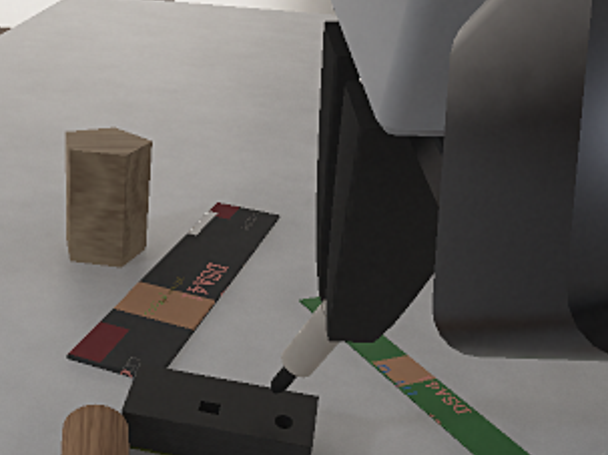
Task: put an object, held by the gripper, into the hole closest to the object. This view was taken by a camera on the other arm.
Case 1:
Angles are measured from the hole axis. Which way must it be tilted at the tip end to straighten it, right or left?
right
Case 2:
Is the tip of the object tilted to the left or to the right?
The tip is tilted to the left.
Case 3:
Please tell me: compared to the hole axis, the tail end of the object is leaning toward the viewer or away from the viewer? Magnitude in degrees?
toward, 1 deg
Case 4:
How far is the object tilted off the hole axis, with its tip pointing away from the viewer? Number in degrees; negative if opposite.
1
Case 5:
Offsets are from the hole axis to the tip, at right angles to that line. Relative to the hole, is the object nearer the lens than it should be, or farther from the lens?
Farther
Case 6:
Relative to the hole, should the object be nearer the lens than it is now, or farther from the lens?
Nearer
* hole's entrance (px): (283, 421)
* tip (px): (274, 390)
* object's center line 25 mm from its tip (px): (319, 336)
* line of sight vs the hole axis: 43 deg
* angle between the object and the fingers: 20 deg
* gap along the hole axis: 10 mm
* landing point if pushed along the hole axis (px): (269, 412)
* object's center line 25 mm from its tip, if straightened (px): (288, 324)
